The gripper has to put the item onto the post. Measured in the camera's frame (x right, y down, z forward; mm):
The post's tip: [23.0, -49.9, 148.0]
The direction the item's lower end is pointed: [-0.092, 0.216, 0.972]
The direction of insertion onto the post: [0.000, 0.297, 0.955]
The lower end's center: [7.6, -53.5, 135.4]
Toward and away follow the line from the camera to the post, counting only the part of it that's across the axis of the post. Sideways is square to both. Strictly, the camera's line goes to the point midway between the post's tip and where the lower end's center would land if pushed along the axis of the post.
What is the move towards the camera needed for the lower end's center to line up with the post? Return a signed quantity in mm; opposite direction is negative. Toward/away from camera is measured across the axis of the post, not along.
-3

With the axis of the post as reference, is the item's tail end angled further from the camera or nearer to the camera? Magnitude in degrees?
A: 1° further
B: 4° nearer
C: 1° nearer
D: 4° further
B

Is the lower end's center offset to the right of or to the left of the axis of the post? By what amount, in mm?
15 mm left

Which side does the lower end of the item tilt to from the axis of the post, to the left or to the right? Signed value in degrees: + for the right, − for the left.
-6
